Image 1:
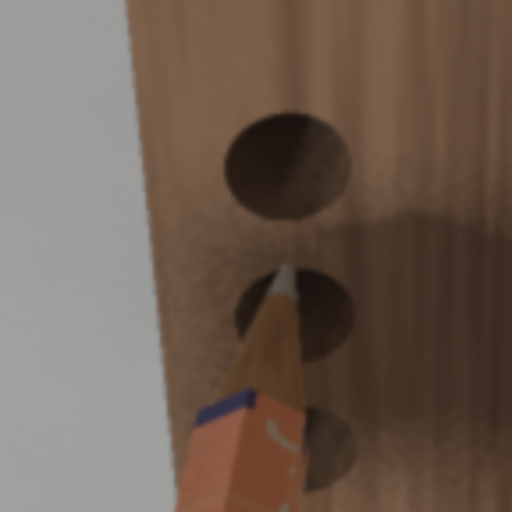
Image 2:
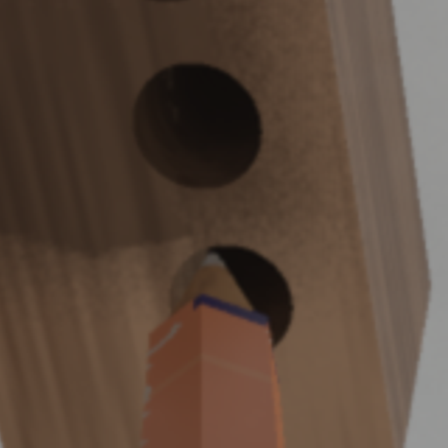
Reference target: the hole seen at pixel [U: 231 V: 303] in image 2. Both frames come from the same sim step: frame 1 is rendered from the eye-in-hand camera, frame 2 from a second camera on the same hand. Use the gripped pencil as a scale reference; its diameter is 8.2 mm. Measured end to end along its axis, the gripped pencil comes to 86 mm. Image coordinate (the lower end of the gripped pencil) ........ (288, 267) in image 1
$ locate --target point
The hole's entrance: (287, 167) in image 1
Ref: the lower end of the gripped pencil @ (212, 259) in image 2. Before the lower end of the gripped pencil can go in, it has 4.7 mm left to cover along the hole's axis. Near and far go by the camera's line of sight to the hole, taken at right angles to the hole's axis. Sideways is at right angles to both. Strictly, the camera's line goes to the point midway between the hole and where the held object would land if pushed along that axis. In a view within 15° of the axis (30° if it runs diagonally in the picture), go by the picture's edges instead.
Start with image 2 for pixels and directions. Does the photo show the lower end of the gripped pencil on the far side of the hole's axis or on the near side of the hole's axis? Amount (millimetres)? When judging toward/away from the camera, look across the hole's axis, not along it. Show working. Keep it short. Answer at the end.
Image 2: leading end at (212, 259), hole at (231, 303)
Image 1: leading end at (288, 267), hole at (287, 167)
Let g be the gap along the axis, d the offset away from image 2's camera, and s the offset to the right in image 2
s ≈ -2.5 mm
In image 2 it looks -2.3 mm out along the axis: 0.38 g + 0.93 d + 0.02 s = -2.3
In image 1 it looks 6.8 mm out along the axis: 0.57 g - 0.68 d - 0.46 s = 6.8
Solving: g = 4.7 mm, d = -4.3 mm
Answer: 4.3 mm to the near side
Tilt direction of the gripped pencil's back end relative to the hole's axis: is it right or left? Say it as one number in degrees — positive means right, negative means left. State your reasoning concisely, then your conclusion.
Leading end at (212, 259)
20 mm back along its center line: (214, 365)
If it were straight, that would be at (159, 366)
The difference has a component of 49.2 px right
At about 17.1 px/mm, that's 49.2 / 17.1 = 2.9 mm
Its back end leans asin(2.9 / 20) = 8° that way, so its leading end points left
Answer: 8
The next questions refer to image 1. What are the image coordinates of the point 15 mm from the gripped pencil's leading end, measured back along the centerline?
(259, 403)
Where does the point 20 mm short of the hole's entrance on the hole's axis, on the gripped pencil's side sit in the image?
(298, 348)
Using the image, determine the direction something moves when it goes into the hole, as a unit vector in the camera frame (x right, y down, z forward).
[-0.01, -0.76, 0.65]
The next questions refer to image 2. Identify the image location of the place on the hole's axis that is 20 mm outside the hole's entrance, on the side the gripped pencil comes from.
(183, 411)
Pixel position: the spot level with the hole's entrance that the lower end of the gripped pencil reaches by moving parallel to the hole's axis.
(223, 238)
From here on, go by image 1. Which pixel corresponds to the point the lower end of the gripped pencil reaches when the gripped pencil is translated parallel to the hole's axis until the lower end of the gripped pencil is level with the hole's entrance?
(285, 226)
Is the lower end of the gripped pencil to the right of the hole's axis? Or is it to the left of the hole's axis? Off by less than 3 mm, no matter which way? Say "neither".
neither
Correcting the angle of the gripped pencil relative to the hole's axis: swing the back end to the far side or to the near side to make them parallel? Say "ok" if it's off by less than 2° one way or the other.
ok
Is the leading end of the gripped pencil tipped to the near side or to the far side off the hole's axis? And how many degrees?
1° to the far side
